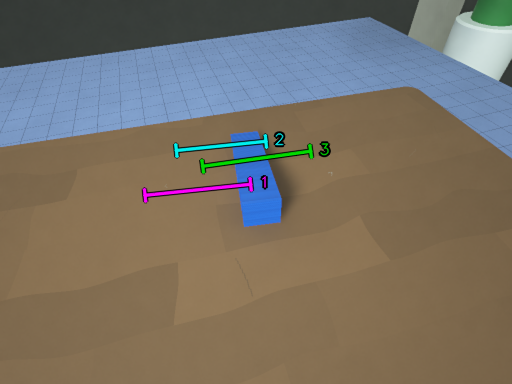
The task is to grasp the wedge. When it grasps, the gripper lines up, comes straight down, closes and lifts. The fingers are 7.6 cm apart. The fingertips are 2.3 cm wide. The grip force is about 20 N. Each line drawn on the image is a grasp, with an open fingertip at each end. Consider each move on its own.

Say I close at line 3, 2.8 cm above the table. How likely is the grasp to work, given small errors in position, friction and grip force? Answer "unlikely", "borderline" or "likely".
unlikely

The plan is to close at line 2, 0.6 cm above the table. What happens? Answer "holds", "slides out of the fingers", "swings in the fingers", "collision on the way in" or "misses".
slides out of the fingers

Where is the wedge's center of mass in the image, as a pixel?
(254, 177)
